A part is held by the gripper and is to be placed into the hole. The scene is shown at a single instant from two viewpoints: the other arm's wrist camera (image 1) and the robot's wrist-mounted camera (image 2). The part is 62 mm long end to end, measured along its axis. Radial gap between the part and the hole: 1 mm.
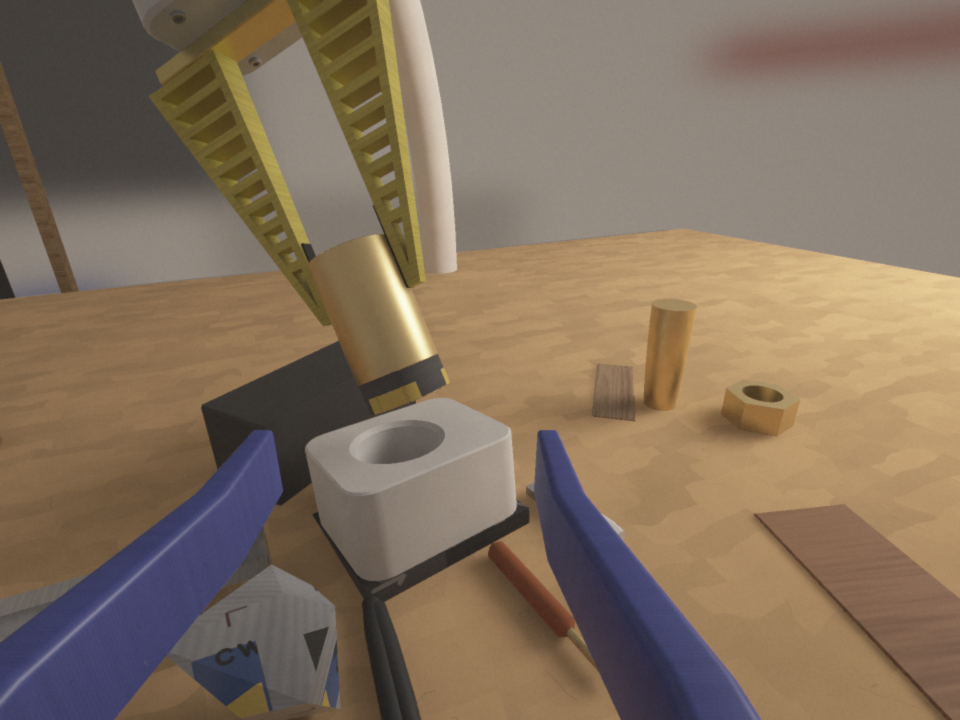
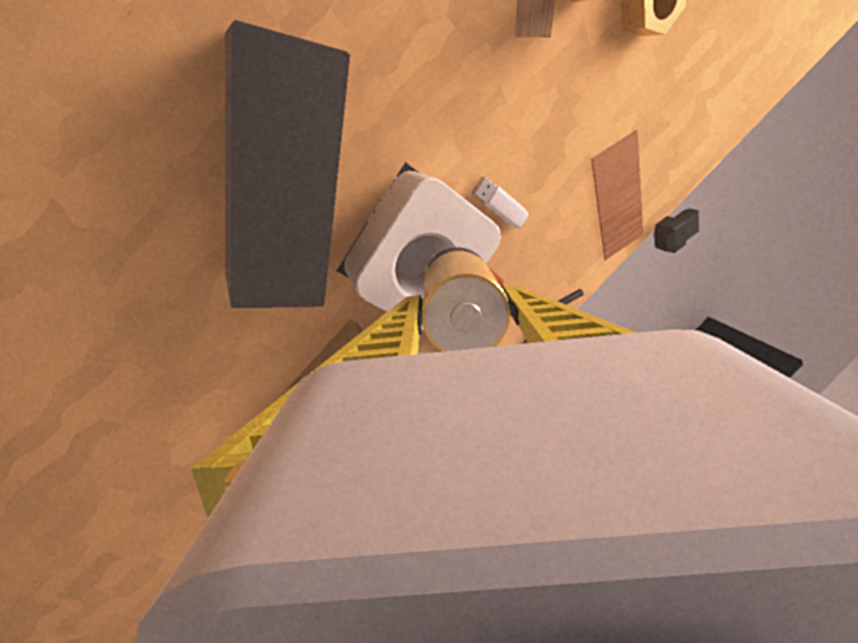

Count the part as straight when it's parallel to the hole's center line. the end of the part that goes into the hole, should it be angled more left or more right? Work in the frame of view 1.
left
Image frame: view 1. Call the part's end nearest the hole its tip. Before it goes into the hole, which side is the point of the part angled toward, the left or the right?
It's angled toward the right.
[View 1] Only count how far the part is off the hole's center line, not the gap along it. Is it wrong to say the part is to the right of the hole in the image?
No
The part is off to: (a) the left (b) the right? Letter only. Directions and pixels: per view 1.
b
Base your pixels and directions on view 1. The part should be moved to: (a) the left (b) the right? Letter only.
a
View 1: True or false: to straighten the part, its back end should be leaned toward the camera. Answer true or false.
true
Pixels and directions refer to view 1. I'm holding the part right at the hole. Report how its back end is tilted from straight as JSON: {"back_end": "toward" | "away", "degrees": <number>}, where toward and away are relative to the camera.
{"back_end": "away", "degrees": 16}
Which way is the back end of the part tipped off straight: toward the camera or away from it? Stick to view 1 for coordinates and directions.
The back end is tipped away from the camera.
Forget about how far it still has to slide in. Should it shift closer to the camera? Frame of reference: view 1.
No
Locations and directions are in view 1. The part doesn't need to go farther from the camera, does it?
Yes, it does.
